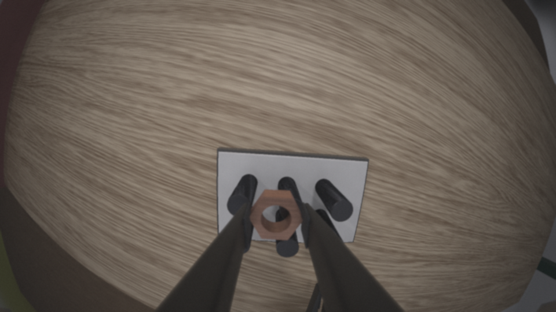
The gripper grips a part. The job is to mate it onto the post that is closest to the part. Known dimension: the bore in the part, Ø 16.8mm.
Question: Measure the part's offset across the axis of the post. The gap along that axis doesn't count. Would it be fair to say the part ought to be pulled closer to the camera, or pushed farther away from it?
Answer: pushed

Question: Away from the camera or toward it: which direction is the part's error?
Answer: Toward the camera.

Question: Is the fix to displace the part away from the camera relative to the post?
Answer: Yes

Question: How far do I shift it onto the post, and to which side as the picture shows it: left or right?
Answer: 10 mm to the right
